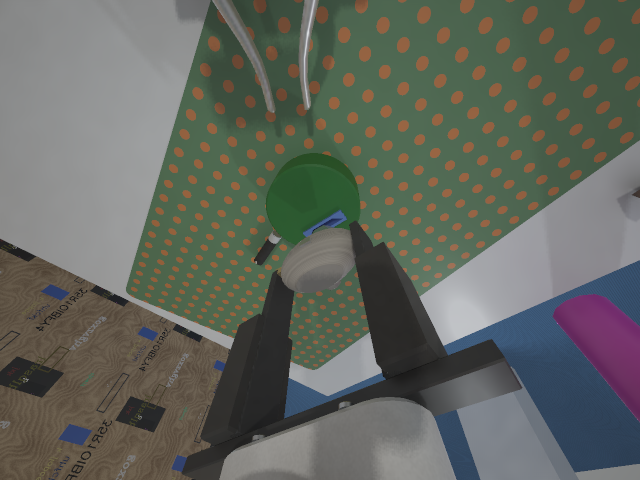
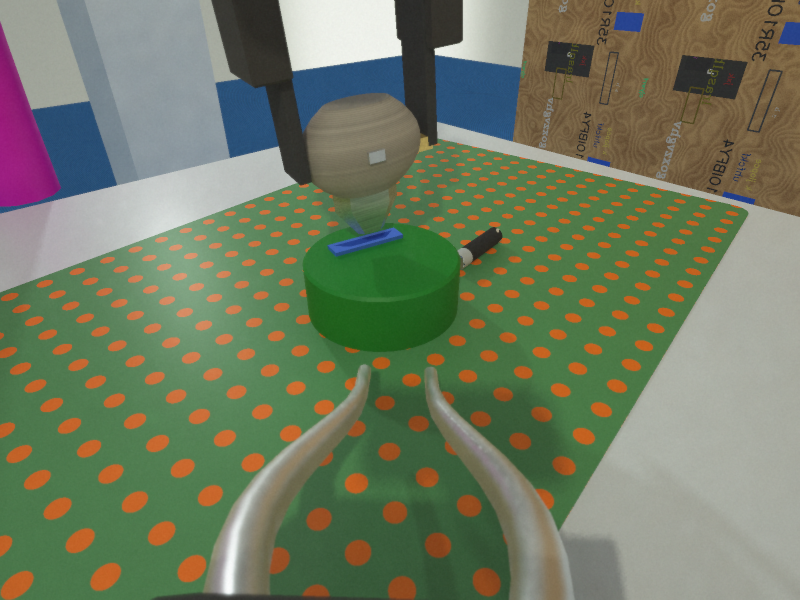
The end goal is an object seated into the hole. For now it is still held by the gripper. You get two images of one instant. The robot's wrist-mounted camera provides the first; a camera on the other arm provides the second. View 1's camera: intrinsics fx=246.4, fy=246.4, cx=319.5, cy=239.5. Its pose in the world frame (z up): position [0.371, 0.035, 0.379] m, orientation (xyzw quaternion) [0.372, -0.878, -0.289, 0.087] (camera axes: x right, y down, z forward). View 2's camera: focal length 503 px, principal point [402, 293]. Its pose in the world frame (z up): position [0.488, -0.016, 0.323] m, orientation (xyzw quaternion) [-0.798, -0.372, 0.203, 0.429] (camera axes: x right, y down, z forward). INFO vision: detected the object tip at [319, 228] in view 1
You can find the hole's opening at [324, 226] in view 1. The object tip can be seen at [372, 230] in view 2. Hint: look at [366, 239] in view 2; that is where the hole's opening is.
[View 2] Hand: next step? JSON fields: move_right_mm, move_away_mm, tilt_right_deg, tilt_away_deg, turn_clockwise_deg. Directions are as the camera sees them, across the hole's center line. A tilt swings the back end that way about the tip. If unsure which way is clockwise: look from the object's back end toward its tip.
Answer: {"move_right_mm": -3.2, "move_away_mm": 2.1, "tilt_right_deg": 4, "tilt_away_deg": 4, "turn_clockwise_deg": -4}
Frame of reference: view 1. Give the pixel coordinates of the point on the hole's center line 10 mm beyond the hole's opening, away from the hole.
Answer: [323, 233]
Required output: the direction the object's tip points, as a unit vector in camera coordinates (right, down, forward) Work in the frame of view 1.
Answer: [0.00, -0.51, 0.86]
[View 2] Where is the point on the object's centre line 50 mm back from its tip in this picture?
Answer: [359, 132]
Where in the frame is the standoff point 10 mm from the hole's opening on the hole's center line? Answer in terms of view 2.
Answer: [365, 221]
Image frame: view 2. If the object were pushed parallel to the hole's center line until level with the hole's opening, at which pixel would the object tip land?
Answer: [372, 241]
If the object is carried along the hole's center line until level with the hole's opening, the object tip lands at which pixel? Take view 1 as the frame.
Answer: [320, 224]
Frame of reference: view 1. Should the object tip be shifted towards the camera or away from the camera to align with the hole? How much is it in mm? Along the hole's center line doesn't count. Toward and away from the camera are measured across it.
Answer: Away, 1.3 mm
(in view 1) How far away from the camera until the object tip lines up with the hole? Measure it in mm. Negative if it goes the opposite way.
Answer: 1.3
